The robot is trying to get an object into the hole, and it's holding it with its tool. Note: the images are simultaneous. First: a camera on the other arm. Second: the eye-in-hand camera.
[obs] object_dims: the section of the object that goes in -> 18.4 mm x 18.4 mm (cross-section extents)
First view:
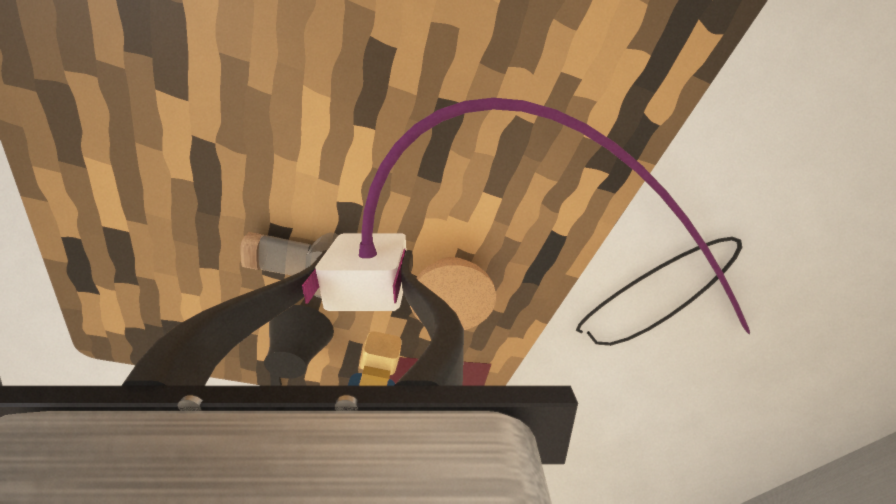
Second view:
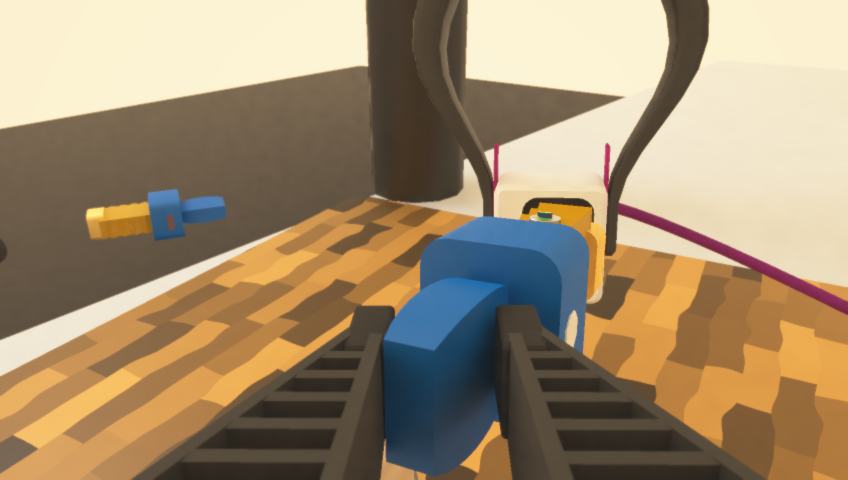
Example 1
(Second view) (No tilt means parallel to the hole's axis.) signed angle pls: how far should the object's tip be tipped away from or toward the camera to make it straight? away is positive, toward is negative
-4°

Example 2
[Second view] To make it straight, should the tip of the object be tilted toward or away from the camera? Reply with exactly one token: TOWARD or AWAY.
TOWARD

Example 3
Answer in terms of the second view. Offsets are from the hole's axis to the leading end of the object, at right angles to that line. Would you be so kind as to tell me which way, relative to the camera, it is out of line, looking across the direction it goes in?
Toward the camera

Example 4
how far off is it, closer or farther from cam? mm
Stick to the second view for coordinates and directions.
closer, 2.5 mm

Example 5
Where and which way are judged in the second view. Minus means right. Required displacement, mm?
3.3 mm

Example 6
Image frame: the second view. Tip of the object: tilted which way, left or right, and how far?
16° to the right

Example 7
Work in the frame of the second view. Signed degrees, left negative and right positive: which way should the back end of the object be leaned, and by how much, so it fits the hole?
+16°
